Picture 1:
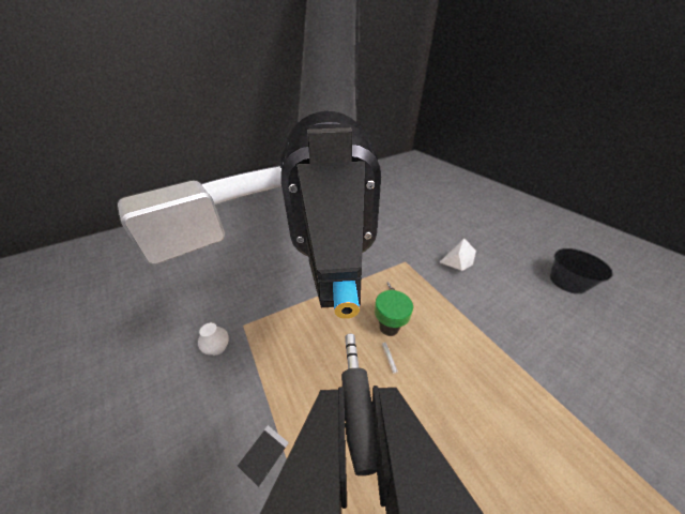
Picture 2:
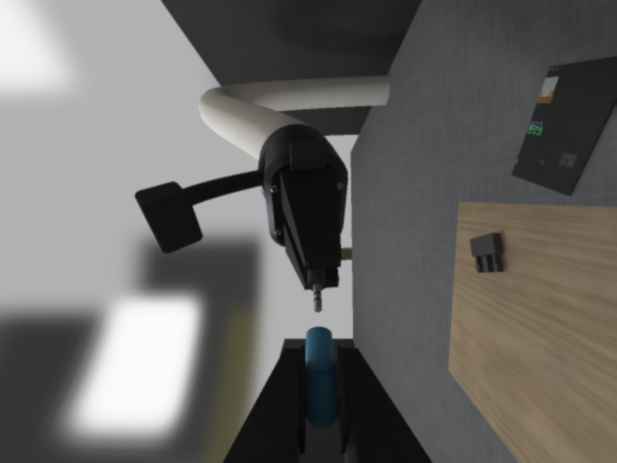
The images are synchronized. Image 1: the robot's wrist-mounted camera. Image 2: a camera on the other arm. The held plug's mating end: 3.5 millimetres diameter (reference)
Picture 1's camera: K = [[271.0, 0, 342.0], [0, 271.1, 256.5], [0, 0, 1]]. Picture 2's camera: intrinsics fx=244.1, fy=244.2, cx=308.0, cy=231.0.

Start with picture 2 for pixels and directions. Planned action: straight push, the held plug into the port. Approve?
Yes. It's lined up and straight, so guide it straight in.
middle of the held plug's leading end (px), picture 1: [349, 335]
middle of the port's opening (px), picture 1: [347, 310]
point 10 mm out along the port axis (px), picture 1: [349, 332]
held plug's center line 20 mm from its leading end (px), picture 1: [356, 394]
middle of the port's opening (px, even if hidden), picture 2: [319, 334]
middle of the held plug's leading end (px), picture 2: [318, 310]
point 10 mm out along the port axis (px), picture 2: [318, 312]
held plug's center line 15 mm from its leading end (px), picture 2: [316, 284]
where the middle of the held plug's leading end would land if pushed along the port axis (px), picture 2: [319, 334]
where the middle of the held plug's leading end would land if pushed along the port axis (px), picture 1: [346, 310]
